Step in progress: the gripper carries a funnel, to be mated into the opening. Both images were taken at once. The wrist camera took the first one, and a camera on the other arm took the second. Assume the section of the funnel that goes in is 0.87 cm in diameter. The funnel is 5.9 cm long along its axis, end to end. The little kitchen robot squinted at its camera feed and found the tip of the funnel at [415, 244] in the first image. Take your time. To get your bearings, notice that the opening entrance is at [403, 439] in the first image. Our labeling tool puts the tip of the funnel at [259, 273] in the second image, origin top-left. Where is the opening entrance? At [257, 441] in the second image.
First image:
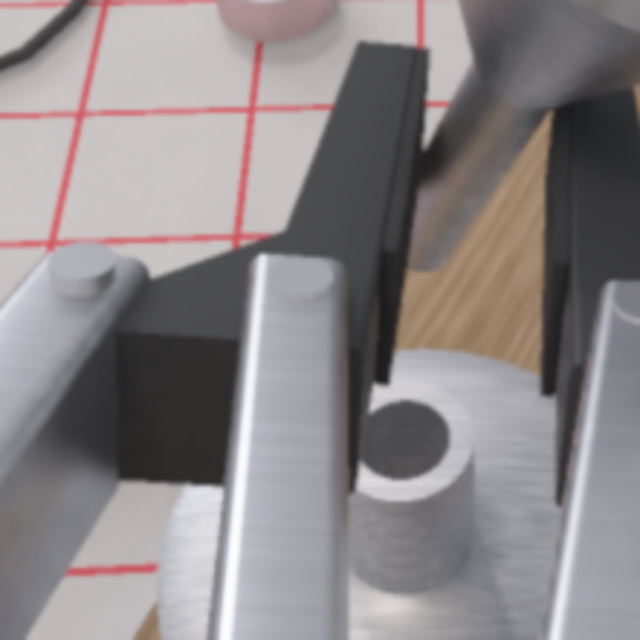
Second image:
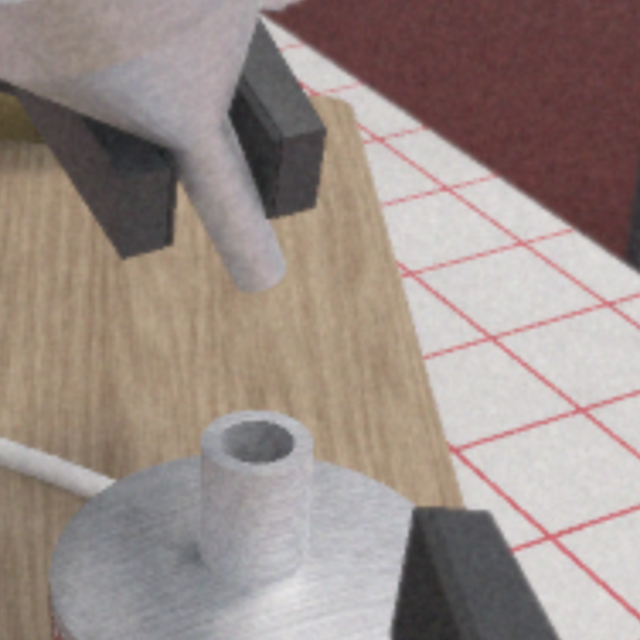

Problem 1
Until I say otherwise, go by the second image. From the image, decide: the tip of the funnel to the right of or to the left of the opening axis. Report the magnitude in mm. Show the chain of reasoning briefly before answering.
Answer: Bottom at [259, 273], opening at [257, 441]
Gap along the axis ≈ 28.1 mm
Pushed straight in, it lands at [253, 457]
Its miss has a component of 2.9 px left
Scale that way ≈ 7.51 px/mm
Offset = 2.9 / 7.51 = 0.4 mm
=> left, 0.4 mm
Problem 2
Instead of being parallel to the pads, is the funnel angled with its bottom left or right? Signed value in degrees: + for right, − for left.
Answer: 20
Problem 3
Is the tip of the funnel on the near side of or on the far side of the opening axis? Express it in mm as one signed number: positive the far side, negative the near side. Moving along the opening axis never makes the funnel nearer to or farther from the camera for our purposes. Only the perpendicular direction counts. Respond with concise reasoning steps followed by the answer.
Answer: The second image: bottom at [259, 273], opening at [257, 441]
The first image: bottom at [415, 244], opening at [403, 439]
Let g be the gap along the axis, d the offset away from the second image's camera, and s the offset to the right in the second image
s ≈ -0.4 mm
In the second image it looks 20.9 mm out along the axis: 0.82 g + 0.57 d = 20.9
In the first image it looks 18.4 mm out along the axis: 0.57 g - 0.67 d + 0.46 s = 18.4
Solving: g = 28.1 mm, d = -3.8 mm
=> -3.8
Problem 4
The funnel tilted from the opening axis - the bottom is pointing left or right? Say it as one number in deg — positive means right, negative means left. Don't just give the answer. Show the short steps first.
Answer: Bottom at [259, 273]
30 mm back along its center line: [175, 89]
If it were straight, that would be at [266, 48]
The difference has a component of 89.2 px left
At about 8.64 px/mm, that's 89.2 / 8.64 = 10.3 mm
Its tail end leans asin(10.3 / 30) = 20° that way, so its bottom points right
=> 20
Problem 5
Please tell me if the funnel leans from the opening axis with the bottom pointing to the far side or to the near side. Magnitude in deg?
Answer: far side, 13°
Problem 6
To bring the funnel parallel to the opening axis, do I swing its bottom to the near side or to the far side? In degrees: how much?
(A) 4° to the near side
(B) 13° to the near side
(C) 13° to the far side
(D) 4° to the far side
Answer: B
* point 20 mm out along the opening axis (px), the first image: [395, 321]
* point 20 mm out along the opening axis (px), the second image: [261, 313]
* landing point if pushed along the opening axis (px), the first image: [424, 415]
